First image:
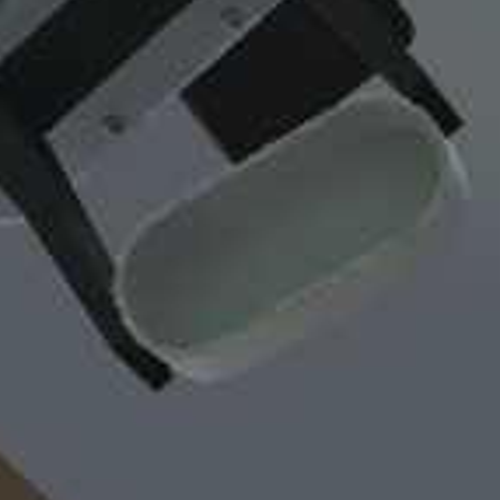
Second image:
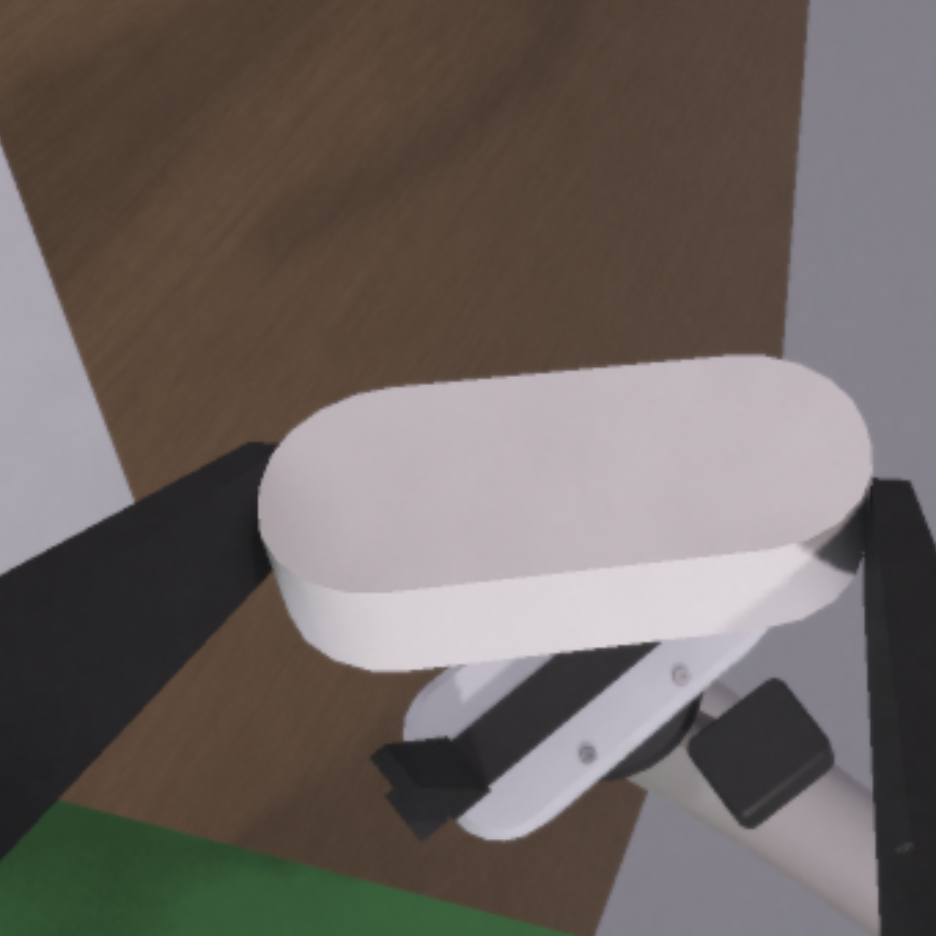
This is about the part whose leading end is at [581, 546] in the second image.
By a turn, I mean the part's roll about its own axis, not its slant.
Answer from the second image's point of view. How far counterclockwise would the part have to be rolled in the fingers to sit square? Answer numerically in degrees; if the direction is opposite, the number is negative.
-12

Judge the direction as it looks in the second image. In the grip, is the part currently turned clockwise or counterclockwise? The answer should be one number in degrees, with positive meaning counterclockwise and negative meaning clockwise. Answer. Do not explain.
12

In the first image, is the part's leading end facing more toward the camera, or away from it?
toward
